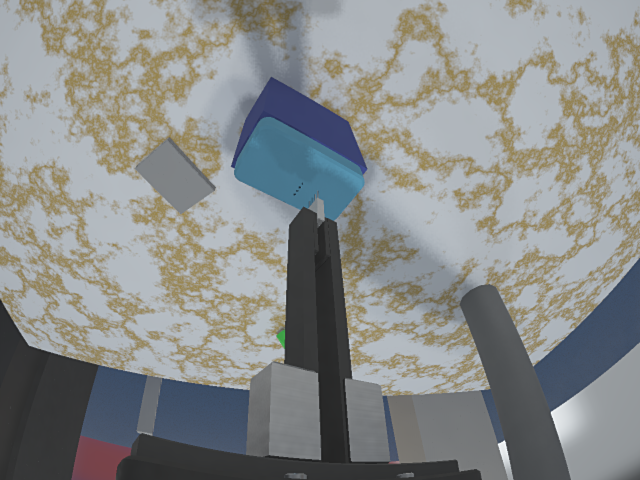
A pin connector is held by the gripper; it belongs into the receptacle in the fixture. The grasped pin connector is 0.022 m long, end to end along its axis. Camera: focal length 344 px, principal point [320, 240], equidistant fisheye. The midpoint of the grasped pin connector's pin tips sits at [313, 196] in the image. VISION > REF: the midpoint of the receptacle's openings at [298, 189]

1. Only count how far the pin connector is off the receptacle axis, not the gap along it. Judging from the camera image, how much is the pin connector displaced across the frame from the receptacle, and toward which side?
7.4 mm toward the right

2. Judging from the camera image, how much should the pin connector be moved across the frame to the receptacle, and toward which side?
7.4 mm toward the left

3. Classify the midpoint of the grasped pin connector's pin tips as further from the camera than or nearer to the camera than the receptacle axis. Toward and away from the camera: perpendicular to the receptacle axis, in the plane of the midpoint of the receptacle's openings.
Nearer

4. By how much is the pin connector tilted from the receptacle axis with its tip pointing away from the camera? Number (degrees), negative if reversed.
-5

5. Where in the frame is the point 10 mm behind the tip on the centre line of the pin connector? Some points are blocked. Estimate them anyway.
[314, 209]

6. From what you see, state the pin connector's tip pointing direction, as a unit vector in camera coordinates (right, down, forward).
[-0.03, -0.71, 0.70]

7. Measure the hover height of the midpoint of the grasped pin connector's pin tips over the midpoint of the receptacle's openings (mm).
12.0 mm

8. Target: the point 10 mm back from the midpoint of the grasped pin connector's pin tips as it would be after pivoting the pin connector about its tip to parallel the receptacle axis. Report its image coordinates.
[314, 208]

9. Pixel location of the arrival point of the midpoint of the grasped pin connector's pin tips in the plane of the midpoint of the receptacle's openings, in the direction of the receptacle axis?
[312, 183]
